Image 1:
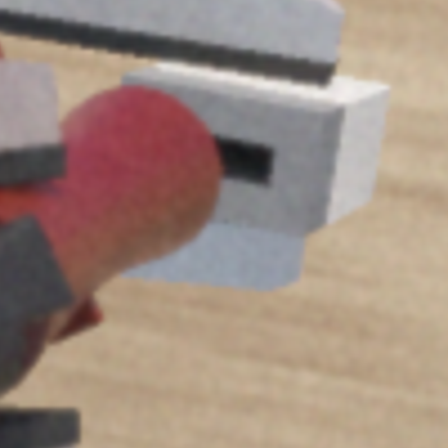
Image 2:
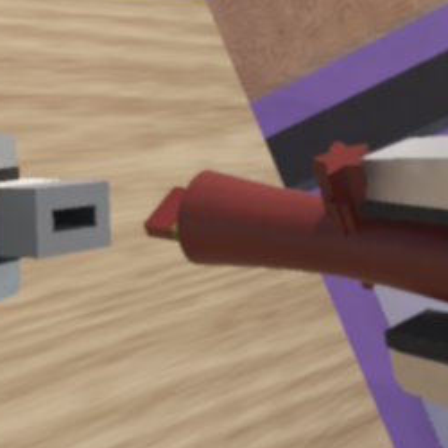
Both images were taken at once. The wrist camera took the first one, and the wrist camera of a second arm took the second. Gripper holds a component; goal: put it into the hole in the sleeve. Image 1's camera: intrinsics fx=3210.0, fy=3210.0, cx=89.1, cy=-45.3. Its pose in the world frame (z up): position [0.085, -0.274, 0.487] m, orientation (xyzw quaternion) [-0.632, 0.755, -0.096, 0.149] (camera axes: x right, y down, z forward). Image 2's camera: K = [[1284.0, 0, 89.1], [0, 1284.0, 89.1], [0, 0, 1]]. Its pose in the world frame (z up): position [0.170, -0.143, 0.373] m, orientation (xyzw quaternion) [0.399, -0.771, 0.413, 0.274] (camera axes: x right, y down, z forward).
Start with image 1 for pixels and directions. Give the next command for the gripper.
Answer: Tilt the component's back end 5.3° up in the image, pivoting on its leading end. Twist it 34.2° clockwise, as seen from its back end. Move the component 1.3 mm down in the image. Then guide it straight in.
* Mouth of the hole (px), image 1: [212, 155]
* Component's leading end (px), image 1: [160, 154]
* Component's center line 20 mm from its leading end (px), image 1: [65, 221]
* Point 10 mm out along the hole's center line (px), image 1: [174, 170]
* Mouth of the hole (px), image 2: [74, 218]
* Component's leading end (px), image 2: [160, 210]
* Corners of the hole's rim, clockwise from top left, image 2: [52, 209], [95, 204], [96, 226], [52, 232]
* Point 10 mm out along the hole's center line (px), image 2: [140, 220]
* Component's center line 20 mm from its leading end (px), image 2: [314, 233]
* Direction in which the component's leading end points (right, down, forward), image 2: [-0.77, -0.06, 0.63]
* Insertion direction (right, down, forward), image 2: [-0.77, 0.03, 0.64]
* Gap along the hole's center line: 13.1 mm
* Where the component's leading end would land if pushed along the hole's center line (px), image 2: [72, 208]
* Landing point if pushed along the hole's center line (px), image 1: [211, 135]
